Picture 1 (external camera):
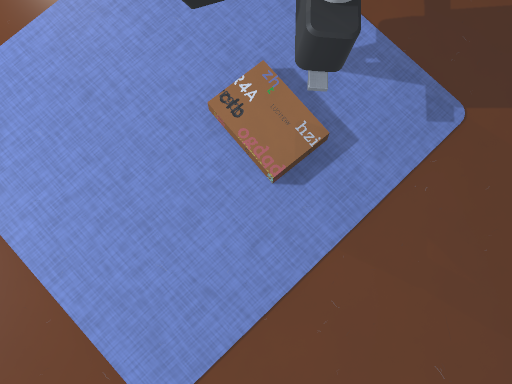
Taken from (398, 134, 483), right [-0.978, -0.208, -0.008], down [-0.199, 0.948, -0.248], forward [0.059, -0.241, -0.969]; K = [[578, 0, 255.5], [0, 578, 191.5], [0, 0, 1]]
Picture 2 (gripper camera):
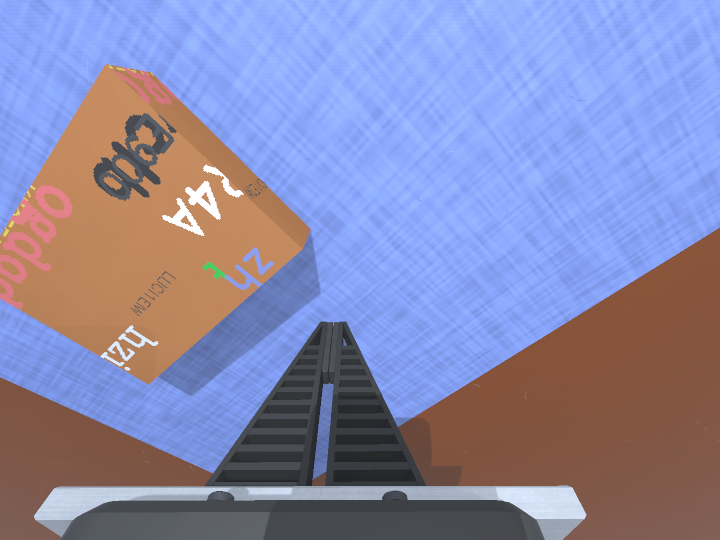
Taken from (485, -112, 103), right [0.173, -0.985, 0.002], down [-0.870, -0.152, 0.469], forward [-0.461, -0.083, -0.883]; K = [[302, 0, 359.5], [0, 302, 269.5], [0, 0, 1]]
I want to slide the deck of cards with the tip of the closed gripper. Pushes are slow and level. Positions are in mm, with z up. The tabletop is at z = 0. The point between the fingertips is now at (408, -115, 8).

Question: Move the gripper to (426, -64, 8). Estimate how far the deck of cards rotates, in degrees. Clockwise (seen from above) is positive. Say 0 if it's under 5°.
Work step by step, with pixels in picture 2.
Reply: The push goes from (333, 328) to (197, 270).
In picture 2, it goes mostly left.
The center of mass is at (149, 254).
The push's line passes through the center of mass.
Pushing left, through the center of mass, slides it with almost no turn.
Answer: 0
